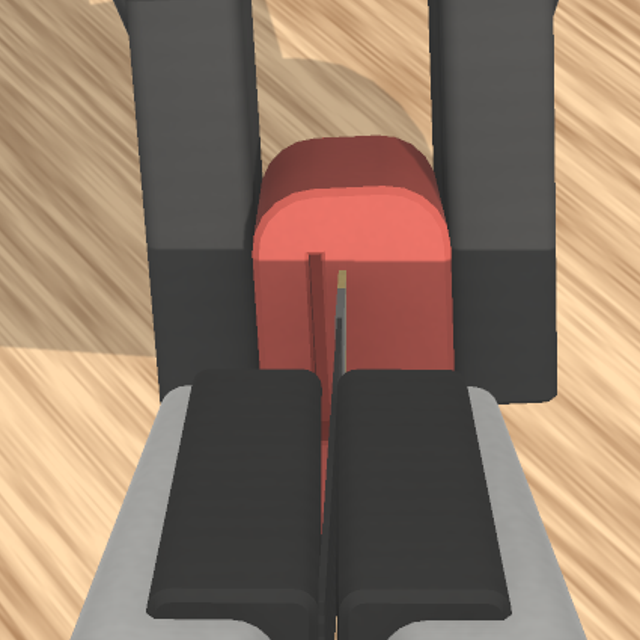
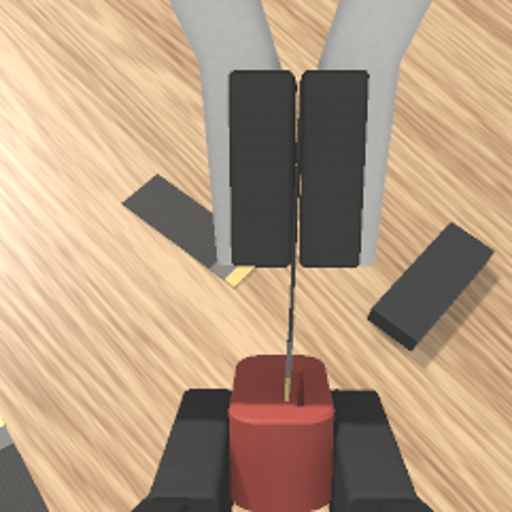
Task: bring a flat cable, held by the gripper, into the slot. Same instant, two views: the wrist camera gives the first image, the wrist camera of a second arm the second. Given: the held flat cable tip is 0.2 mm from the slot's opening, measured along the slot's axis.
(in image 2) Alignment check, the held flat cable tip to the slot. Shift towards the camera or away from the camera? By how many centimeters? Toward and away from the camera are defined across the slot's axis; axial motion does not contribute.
towards, 0.10 cm
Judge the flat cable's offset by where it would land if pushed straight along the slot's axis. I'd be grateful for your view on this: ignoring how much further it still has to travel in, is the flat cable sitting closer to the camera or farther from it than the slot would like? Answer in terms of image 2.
farther
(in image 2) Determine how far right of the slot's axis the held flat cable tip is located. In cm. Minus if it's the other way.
-0.19
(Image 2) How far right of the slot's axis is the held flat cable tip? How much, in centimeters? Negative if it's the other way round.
-0.19
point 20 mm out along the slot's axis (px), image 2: (301, 270)
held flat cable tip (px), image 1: (342, 362)
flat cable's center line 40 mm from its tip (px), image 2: (299, 135)
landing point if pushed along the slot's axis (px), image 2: (288, 384)
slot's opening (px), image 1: (320, 350)
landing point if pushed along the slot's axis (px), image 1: (342, 361)
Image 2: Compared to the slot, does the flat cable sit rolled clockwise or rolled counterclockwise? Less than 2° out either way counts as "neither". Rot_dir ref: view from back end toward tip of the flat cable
clockwise
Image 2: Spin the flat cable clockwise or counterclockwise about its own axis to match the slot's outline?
counterclockwise
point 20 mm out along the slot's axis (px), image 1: (318, 466)
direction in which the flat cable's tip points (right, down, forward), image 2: [-0.03, 0.93, 0.37]
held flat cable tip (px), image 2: (288, 383)
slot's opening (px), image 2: (299, 387)
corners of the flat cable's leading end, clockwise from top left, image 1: (338, 270), (346, 270), (345, 451), (337, 450)
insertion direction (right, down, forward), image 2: [0.00, 0.93, 0.37]
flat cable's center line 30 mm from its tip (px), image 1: (330, 560)
